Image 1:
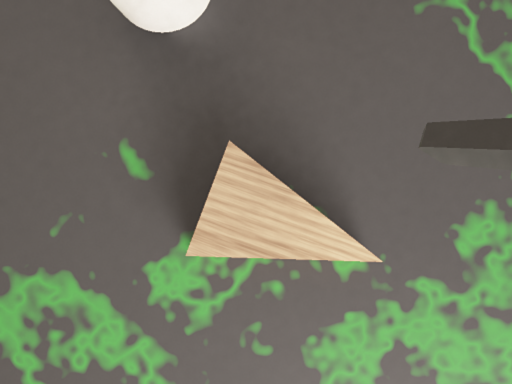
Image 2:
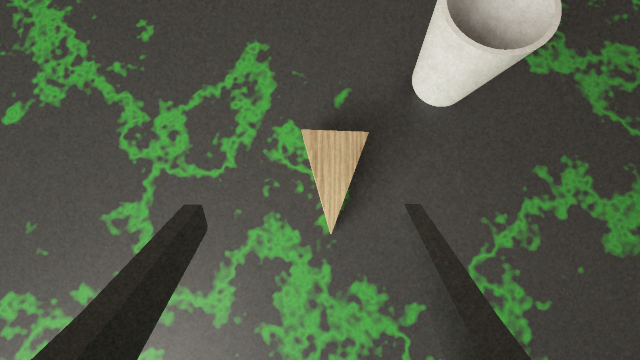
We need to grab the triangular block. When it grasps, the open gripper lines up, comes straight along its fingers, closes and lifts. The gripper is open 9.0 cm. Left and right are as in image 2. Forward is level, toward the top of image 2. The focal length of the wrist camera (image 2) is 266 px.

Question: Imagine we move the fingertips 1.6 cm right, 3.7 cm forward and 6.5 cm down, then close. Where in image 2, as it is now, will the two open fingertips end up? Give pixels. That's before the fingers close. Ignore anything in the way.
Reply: [270, 169] and [394, 169]

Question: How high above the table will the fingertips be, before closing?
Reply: 1.9 cm

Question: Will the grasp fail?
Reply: No.
